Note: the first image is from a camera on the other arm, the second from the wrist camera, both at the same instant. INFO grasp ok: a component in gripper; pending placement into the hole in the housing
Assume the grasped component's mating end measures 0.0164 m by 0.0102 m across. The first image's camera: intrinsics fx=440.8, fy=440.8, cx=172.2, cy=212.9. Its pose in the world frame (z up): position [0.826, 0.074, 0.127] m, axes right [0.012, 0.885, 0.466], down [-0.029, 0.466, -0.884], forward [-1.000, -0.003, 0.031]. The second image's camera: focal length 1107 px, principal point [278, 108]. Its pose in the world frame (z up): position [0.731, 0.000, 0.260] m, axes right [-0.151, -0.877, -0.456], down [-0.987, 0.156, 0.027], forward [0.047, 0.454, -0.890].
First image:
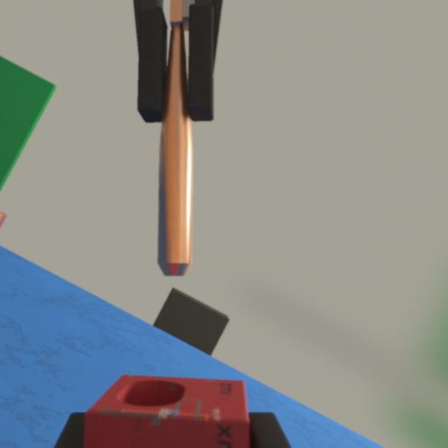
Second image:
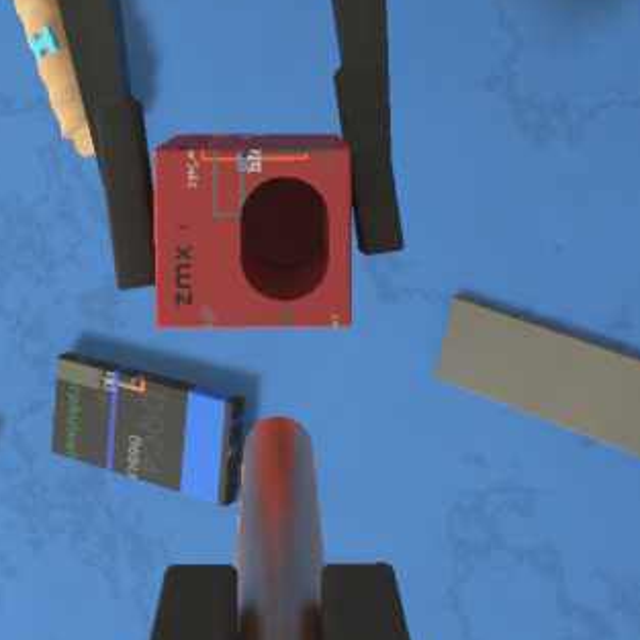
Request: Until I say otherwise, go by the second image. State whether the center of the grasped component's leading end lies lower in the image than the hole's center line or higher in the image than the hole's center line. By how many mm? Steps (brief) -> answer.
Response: Leading end at [278, 461], hole at [284, 239]
Gap along the axis ≈ 27.2 mm
Pushed straight in, it lands at [278, 406]
Its miss has a component of 167.7 px down in the image
Scale that way ≈ 5.7 px/mm
Offset = 167.7 / 5.7 = 29.4 mm
Answer: Lower, 29.4 mm
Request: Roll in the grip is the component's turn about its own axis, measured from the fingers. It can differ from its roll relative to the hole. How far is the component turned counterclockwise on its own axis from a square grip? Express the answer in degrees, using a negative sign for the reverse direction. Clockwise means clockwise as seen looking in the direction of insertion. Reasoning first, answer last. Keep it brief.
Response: Across its leading end, its midline runs from [258, 461] to [298, 461]
Square in the fingers, that would run from [258, 461] to [298, 461]
So it's rolled about 0°
Answer: 0
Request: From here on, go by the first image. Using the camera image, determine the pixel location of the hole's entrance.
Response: [152, 392]
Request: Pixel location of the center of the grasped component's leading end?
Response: [174, 275]
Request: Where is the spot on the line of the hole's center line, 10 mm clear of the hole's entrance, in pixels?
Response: [153, 349]
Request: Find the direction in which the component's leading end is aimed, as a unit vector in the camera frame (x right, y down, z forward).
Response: [-0.01, 0.99, -0.12]
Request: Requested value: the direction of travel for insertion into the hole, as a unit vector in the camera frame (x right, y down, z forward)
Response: [-0.01, 0.99, -0.11]
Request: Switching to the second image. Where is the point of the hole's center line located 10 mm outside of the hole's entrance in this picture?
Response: [285, 248]
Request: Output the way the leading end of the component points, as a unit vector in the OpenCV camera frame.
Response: [0.00, -0.04, 1.00]
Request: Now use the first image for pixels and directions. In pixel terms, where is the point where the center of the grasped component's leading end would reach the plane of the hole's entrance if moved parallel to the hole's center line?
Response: [173, 364]
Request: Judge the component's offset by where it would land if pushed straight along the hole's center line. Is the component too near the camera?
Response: No
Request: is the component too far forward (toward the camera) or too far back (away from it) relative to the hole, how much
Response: too far back, 28.9 mm
